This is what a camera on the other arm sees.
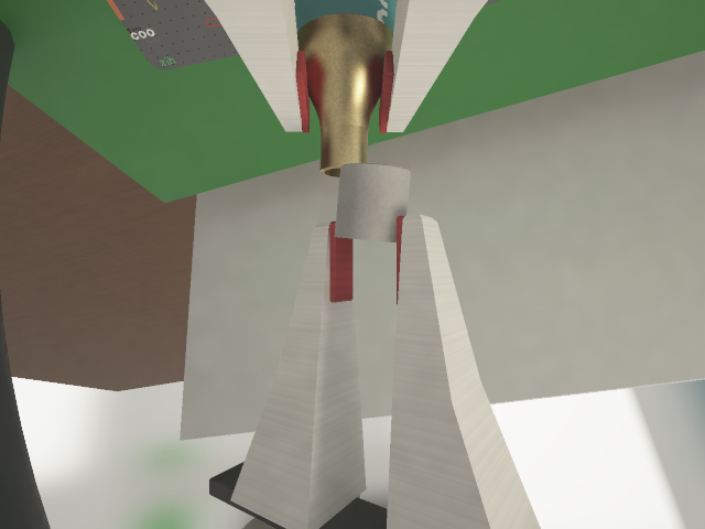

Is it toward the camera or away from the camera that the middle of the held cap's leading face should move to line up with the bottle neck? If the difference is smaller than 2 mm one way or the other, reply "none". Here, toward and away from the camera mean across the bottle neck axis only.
away

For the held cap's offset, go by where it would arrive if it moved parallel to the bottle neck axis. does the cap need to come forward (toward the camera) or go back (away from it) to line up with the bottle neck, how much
back, 12.3 mm

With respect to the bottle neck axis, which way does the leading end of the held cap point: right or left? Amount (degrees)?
5° right

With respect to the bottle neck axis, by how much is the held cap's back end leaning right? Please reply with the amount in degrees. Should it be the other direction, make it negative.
-5

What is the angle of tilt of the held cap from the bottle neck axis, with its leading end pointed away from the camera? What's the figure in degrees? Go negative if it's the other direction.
-6

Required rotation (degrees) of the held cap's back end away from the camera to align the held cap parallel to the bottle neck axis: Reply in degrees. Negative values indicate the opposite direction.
-6
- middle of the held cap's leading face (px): (375, 169)
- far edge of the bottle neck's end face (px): (344, 178)
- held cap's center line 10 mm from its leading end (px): (372, 206)
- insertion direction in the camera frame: [0.01, -1.00, 0.02]
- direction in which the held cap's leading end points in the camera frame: [0.09, -0.99, -0.08]
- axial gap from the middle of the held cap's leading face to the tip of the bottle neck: 2.1 mm
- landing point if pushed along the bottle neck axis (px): (375, 161)
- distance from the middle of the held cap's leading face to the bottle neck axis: 15.2 mm
